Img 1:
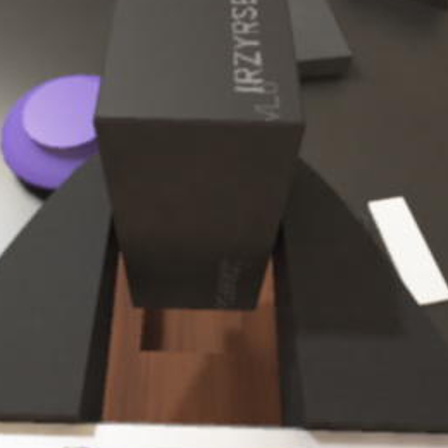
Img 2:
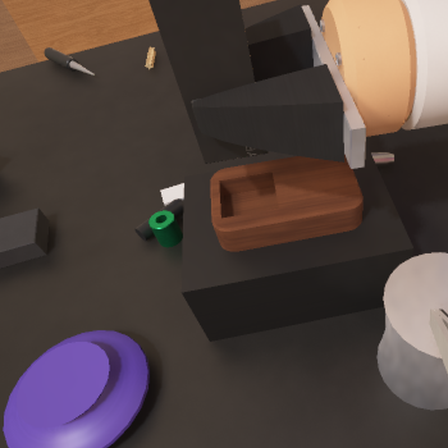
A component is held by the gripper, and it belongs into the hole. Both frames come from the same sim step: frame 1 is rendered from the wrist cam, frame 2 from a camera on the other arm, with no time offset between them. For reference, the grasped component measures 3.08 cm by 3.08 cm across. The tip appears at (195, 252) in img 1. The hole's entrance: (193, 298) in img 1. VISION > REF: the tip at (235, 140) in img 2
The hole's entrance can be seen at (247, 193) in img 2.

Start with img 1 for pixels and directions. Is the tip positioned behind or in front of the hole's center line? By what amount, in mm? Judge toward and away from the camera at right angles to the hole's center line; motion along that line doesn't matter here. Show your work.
Img 1: tip at (195, 252), hole at (193, 298)
Img 2: tip at (235, 140), hole at (247, 193)
Let g be the gap along the axis, d the offset away from img 1's camera, and s the offset to the right in img 1
s ≈ 0.2 mm
In img 1 it looks 11.7 mm out along the axis: 0.34 g + 0.94 d = 11.7
In img 2 it looks 27.3 mm out along the axis: 0.76 g + 0.06 d + 0.65 s = 27.3
Solving: g = 35.8 mm, d = -0.5 mm
So: In front, 0.5 mm
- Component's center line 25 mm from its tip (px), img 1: (196, 206)
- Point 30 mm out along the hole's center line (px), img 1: (194, 259)
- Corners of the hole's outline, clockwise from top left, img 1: (148, 250), (241, 252), (245, 353), (139, 351)
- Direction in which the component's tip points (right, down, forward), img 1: [-0.01, 0.67, 0.74]
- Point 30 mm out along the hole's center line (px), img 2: (236, 150)
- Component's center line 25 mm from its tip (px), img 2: (223, 94)
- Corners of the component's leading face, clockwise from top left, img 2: (205, 129), (261, 120), (267, 153), (206, 163)
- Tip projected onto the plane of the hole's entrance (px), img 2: (248, 193)
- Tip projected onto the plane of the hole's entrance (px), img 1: (194, 300)
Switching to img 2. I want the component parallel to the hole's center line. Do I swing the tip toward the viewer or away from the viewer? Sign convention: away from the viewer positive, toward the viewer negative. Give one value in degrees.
0
